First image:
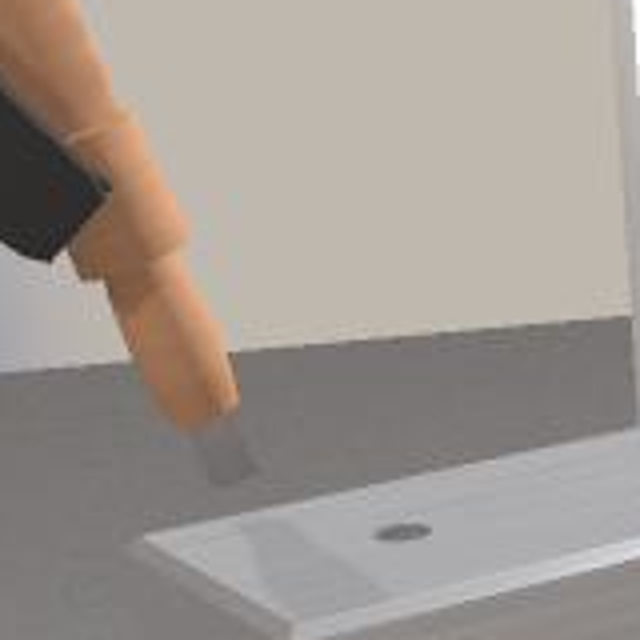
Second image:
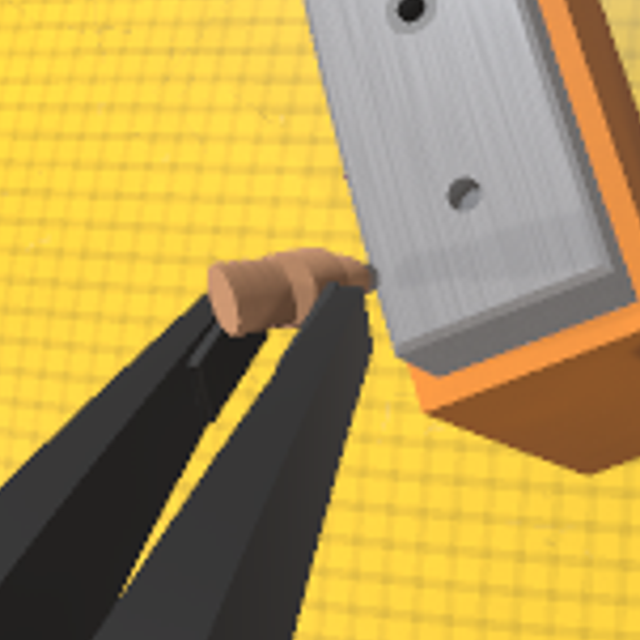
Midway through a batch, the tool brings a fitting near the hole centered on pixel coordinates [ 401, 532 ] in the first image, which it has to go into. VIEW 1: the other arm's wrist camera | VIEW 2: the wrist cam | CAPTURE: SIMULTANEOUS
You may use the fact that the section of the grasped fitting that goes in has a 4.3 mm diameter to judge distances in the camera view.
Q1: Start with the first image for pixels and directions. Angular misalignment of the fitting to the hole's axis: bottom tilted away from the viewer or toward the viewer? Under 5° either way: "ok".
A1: ok
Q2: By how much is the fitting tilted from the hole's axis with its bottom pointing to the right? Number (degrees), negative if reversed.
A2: 15
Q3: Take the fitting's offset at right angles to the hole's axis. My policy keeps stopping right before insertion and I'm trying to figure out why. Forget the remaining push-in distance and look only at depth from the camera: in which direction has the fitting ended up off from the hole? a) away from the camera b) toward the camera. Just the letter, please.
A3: a
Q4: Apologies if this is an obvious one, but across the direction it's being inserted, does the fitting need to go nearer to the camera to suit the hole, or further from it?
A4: nearer
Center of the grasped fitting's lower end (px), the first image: (235, 477)
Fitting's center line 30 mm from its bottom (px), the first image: (77, 129)
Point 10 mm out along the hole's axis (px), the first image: (387, 410)
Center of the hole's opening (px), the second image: (464, 194)
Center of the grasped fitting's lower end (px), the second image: (365, 278)
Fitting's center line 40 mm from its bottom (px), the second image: (244, 296)
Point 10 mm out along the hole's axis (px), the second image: (442, 173)
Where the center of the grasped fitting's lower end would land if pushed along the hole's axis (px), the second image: (373, 283)
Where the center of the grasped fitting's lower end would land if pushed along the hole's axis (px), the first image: (240, 511)
